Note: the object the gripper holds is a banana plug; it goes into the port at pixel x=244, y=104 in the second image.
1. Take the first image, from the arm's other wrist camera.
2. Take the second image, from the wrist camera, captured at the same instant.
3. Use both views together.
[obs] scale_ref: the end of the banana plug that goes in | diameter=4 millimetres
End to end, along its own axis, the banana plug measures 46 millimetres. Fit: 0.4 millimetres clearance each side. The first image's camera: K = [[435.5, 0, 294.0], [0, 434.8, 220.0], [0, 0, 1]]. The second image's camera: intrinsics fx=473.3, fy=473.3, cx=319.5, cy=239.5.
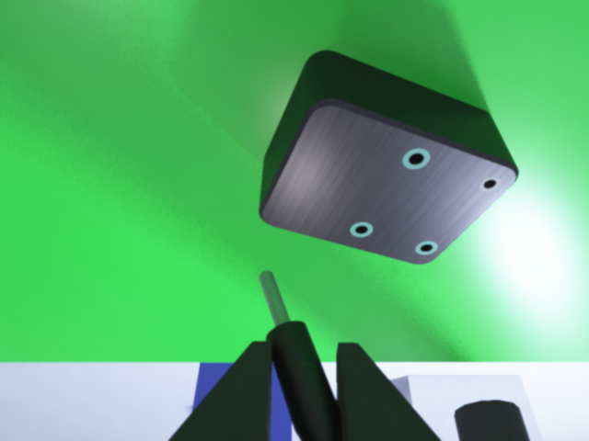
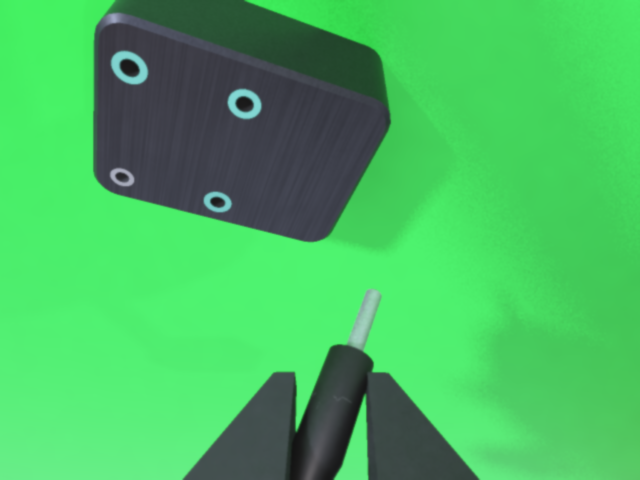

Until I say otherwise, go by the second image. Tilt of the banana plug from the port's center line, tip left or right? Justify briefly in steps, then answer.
Tip at (374,292)
30 mm back along its center line: (332,410)
If it were straight, that would be at (384,418)
The difference has a component of 51.0 px left
At about 5.12 px/mm, that's 51.0 / 5.12 = 10.0 mm
Its rear end leans asin(10.0 / 30) = 19° that way, so its tip points right
=> Right

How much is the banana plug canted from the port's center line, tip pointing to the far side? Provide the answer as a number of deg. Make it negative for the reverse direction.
-2

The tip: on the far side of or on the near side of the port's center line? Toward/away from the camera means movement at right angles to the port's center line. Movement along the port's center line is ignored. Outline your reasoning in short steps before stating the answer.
The second image: tip at (374,292), port at (244,104)
The first image: tip at (264,273), port at (361,229)
Let g be the gap along the axis, d the offset away from the second image's camera, and s the offset to the right in the second image
s ≈ 33.8 mm
In the second image it looks 33.6 mm out along the axis: 0.54 g + 0.81 d - 0.21 s = 33.6
In the first image it looks 8.6 mm out along the axis: 0.76 g - 0.63 d - 0.18 s = 8.6
Solving: g = 39.3 mm, d = 24.1 mm
=> Far side

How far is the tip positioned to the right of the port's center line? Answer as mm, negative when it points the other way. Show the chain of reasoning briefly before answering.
Tip at (374,292), port at (244,104)
Gap along the axis ≈ 39.1 mm
Pushed straight in, it lands at (366,183)
Its miss has a component of 124.3 px right
Scale that way ≈ 3.68 px/mm
Offset = 124.3 / 3.68 = 33.8 mm
=> 33.8
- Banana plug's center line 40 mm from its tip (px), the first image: (319,426)
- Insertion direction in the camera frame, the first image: [0.01, -0.74, 0.67]
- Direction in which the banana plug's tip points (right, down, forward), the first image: [-0.32, -0.69, 0.65]
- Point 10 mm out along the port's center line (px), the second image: (239,127)
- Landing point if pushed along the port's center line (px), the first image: (272,174)

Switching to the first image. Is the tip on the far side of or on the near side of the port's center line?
Near side

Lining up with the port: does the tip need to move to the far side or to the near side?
Far side
